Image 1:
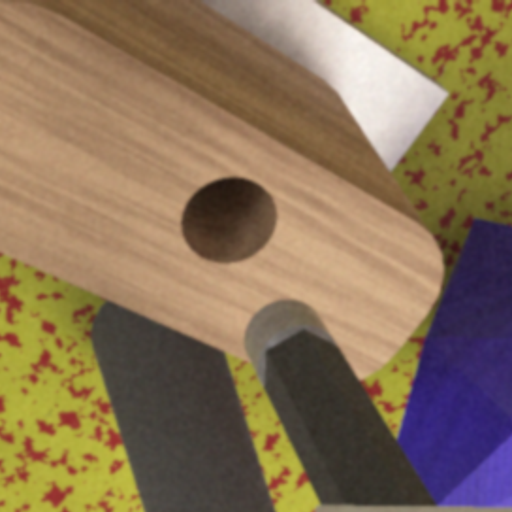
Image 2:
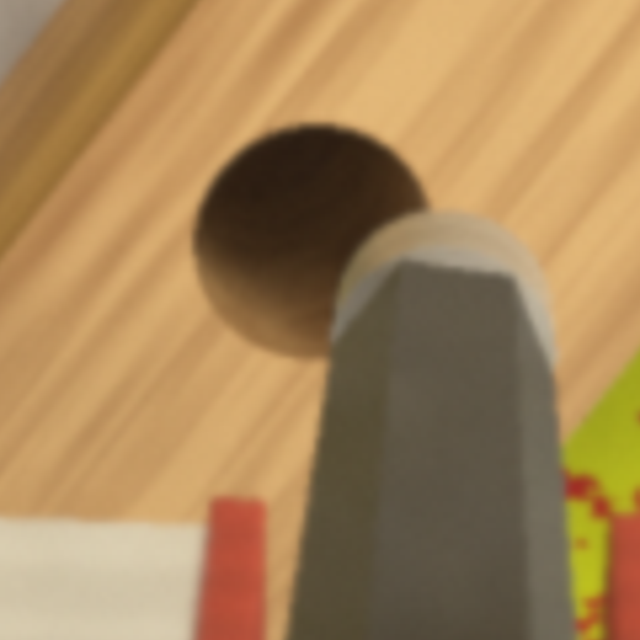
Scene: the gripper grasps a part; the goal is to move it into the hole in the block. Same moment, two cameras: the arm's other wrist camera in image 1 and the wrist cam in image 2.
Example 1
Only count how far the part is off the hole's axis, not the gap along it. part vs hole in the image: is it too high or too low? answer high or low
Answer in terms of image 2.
high

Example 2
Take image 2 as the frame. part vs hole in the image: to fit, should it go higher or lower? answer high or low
low

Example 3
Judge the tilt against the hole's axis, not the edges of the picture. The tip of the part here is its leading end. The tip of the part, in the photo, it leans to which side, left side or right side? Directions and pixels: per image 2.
right

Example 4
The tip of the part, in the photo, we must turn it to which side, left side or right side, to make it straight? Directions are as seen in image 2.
left
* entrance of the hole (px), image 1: [229, 221]
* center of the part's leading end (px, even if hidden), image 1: [282, 333]
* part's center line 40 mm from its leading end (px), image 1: [373, 496]
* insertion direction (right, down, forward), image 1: [-0.33, -0.62, 0.71]
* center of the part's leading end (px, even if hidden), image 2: [444, 310]
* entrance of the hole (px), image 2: [314, 242]
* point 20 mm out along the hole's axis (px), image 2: [352, 332]
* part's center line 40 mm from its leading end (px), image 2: [436, 566]
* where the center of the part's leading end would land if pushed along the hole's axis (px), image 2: [391, 211]
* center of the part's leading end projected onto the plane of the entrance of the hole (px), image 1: [243, 246]
